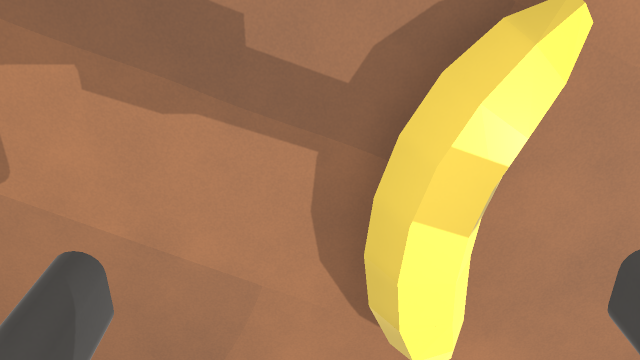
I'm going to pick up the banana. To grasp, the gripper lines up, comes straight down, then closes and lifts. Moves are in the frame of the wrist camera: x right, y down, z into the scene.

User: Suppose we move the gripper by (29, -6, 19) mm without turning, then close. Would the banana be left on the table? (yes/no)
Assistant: yes

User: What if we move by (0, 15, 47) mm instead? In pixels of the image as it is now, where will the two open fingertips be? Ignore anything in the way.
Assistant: (174, 304) and (524, 301)

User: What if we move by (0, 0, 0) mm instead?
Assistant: (112, 288) and (610, 284)

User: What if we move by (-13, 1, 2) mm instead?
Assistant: (57, 289) and (546, 285)
